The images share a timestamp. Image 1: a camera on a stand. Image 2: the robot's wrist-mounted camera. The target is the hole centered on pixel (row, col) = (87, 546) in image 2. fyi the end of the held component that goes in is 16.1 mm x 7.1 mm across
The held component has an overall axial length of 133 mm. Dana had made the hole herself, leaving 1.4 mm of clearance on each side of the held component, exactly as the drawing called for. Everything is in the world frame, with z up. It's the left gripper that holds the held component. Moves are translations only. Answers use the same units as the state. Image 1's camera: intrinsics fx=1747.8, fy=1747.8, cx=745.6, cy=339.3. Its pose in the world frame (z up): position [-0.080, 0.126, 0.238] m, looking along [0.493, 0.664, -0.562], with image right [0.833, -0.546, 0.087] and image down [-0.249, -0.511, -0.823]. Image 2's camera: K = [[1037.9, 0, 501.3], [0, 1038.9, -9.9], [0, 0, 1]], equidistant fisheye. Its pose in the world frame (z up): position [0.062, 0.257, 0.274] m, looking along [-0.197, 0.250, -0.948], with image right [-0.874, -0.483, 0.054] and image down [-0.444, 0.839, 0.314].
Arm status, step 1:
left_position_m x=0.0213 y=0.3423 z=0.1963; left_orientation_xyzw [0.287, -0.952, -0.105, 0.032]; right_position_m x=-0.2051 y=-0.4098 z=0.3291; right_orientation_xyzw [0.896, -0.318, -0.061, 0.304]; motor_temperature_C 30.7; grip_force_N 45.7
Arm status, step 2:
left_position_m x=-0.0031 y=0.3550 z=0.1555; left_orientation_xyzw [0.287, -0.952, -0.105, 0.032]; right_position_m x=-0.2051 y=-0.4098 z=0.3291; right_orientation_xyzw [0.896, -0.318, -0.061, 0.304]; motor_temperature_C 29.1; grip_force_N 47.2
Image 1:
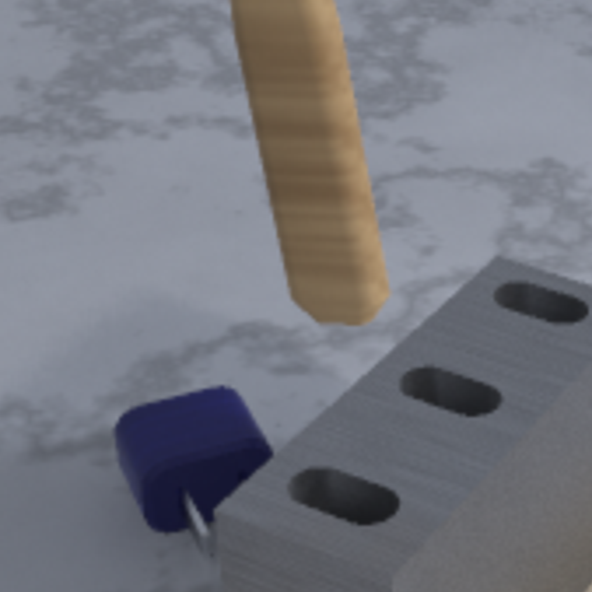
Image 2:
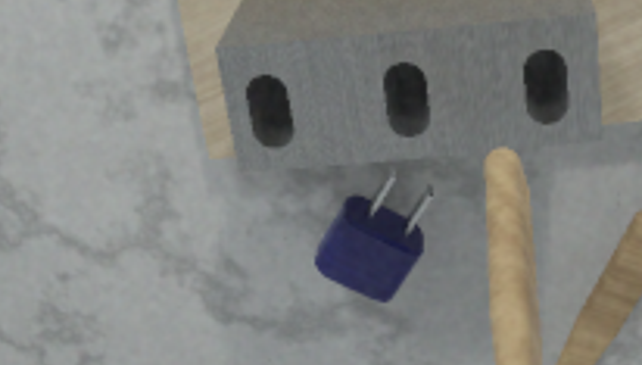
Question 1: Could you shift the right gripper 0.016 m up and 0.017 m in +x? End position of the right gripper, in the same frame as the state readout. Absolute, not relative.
x=-0.1881 y=-0.4098 z=0.3451
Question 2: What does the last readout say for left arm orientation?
[0.287, -0.952, -0.105, 0.032]
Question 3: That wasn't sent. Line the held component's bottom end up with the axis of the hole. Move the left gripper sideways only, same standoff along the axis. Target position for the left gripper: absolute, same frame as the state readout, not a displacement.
x=-0.0090 y=0.3440 z=0.1555
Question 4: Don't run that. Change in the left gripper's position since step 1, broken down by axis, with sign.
x=-0.0244 y=0.0127 z=-0.0408
